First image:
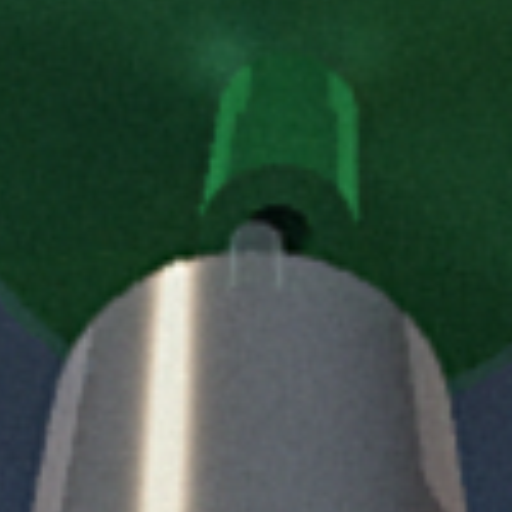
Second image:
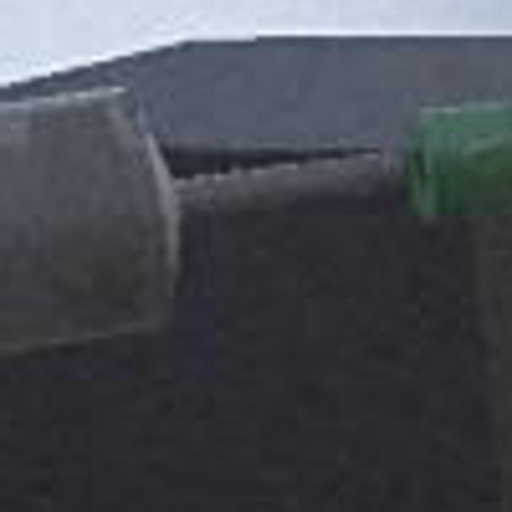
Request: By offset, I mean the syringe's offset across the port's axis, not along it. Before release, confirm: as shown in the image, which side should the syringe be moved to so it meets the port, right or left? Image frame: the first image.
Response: Right

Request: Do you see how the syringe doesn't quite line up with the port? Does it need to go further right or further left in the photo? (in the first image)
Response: It needs to go further right.

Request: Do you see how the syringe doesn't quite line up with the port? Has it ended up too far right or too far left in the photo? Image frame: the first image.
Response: It's ended up too far left.

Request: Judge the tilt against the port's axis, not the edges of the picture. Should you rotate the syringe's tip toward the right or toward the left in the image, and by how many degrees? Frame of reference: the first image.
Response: Toward the right, 2.0°

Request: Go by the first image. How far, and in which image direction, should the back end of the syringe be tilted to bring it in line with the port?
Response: 2.0° to the left
